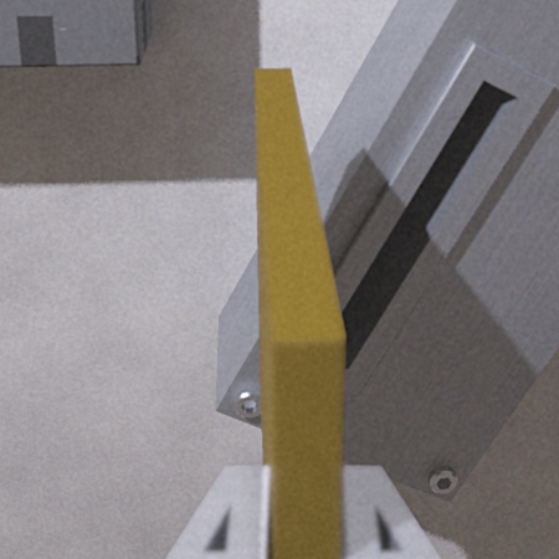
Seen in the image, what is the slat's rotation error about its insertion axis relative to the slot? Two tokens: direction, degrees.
anticlockwise 28
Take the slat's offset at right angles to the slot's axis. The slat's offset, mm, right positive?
-26.6 mm
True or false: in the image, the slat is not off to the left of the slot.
False
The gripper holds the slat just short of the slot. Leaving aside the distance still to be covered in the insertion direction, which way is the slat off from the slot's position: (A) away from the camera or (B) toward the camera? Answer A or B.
B
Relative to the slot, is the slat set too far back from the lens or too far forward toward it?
Too far forward toward the lens, 10.9 mm.
